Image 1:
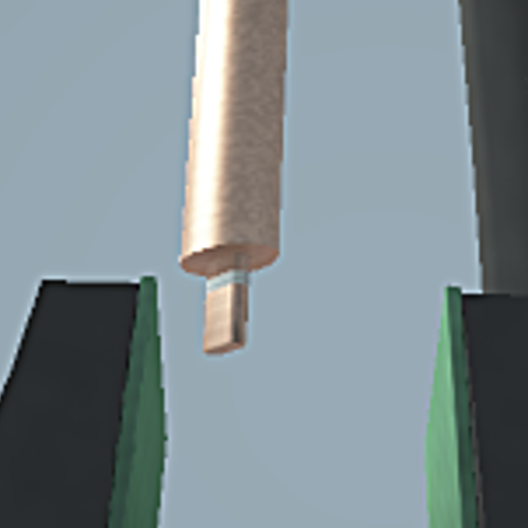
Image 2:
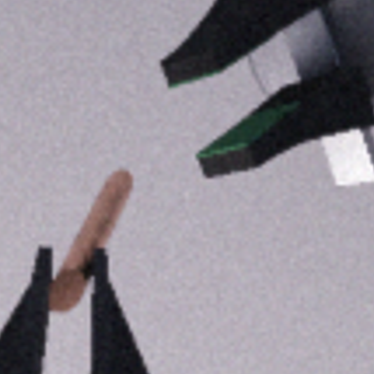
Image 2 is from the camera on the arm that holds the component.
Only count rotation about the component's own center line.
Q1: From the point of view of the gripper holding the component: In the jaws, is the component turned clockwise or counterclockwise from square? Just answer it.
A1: clockwise

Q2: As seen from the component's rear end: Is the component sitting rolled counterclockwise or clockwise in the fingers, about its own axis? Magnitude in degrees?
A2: clockwise, 28°

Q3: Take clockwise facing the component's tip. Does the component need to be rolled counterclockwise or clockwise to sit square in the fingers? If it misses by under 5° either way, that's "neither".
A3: clockwise
